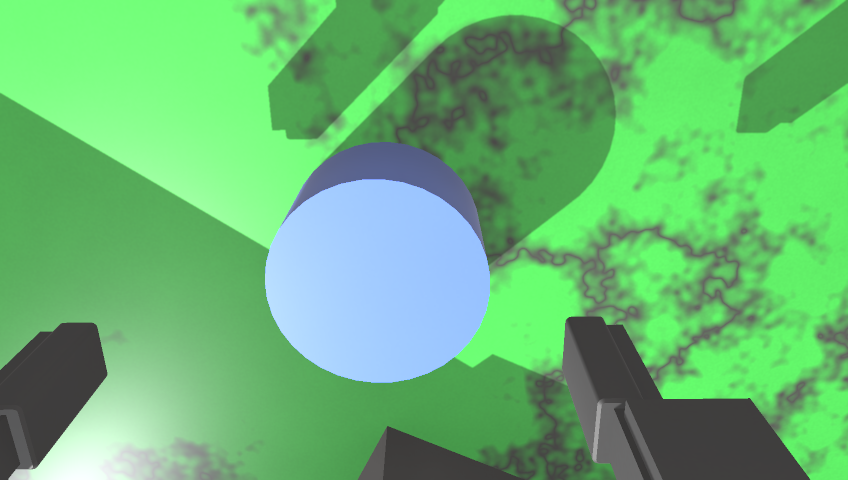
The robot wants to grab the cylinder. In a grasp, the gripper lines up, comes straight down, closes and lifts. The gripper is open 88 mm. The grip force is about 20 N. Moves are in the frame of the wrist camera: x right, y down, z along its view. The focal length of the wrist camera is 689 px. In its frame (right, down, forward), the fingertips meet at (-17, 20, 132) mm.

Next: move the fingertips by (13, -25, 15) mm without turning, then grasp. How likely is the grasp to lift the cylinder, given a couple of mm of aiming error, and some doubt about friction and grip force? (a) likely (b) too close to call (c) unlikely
a
